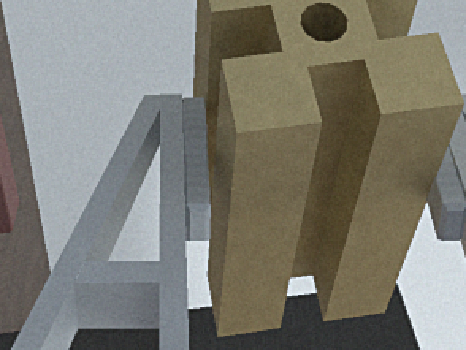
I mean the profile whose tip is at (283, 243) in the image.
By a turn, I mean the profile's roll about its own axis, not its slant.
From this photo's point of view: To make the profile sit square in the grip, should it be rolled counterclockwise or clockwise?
clockwise
